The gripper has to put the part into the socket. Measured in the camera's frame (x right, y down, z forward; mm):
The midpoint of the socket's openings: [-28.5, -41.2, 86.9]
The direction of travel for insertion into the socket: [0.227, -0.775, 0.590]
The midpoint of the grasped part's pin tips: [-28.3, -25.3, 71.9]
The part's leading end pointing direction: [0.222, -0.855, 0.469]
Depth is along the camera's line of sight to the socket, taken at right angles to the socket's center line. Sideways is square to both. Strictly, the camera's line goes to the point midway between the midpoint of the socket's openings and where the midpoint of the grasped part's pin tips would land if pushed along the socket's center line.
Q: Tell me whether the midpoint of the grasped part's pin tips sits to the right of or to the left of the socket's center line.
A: Right
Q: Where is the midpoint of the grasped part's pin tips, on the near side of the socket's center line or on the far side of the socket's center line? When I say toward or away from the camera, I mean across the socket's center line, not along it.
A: Near side
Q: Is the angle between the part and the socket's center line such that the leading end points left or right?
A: Left
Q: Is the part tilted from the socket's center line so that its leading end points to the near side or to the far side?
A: Near side
